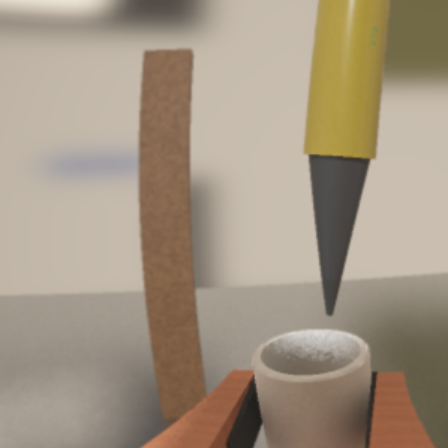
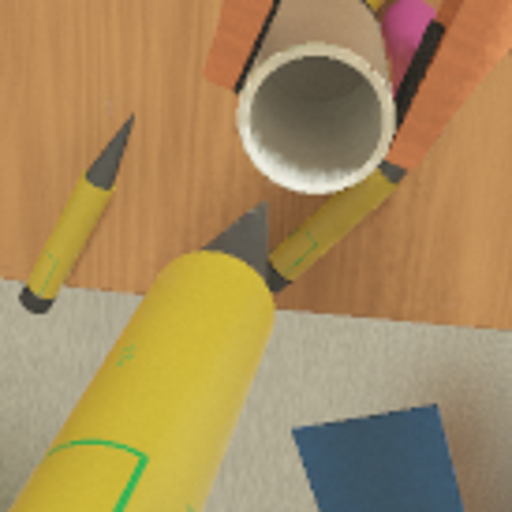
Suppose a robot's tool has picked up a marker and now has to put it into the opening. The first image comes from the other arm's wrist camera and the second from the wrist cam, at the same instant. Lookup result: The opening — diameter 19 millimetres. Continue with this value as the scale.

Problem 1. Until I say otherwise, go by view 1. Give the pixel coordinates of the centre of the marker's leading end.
[329, 314]

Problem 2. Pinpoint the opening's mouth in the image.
[310, 351]

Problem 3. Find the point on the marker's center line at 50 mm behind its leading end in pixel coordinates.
[346, 77]

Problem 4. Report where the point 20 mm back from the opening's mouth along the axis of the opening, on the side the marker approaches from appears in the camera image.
[301, 247]

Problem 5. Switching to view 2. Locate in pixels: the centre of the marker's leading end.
[264, 205]

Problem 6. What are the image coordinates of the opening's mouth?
[316, 121]

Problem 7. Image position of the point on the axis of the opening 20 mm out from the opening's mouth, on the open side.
[313, 169]

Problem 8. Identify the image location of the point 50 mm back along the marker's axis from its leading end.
[176, 380]

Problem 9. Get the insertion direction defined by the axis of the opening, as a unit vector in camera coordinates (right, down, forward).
[0.10, -0.34, 0.93]

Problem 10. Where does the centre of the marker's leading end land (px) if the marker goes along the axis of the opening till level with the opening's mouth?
[265, 200]

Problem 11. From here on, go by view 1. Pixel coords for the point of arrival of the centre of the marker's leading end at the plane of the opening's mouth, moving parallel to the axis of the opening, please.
[330, 323]

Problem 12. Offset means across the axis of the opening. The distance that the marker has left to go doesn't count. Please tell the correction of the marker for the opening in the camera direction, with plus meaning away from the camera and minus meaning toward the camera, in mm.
-13 mm

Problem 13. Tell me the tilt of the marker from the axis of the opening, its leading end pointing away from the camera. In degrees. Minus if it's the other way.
-1

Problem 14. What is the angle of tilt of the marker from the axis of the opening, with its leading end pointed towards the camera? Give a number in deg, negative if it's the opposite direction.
1

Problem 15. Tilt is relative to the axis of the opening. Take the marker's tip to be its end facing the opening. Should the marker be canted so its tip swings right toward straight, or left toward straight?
Right

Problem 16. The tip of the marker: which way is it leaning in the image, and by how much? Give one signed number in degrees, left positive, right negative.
7°

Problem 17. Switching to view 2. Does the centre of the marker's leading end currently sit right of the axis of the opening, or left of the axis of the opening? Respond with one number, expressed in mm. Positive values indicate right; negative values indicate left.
-6
